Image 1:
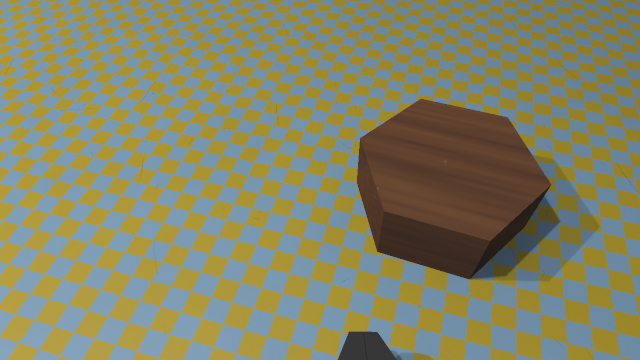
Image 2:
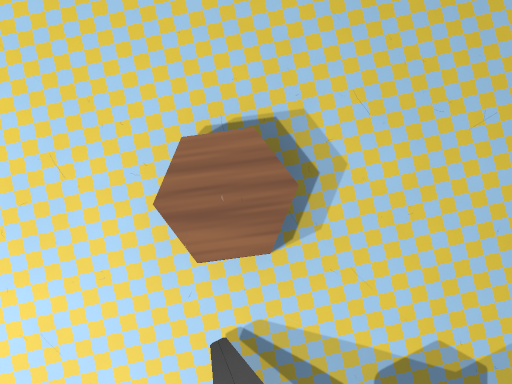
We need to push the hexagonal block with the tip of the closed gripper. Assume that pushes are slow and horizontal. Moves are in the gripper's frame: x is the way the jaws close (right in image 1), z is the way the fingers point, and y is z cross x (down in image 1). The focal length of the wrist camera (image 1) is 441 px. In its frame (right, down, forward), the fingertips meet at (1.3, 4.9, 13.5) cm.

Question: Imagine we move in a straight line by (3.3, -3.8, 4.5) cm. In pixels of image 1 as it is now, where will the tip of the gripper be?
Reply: (440, 187)

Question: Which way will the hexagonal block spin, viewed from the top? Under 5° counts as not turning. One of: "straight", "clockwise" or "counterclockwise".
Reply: straight

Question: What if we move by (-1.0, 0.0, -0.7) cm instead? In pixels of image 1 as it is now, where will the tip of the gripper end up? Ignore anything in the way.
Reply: (330, 351)

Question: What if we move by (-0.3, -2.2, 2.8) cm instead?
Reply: (350, 242)
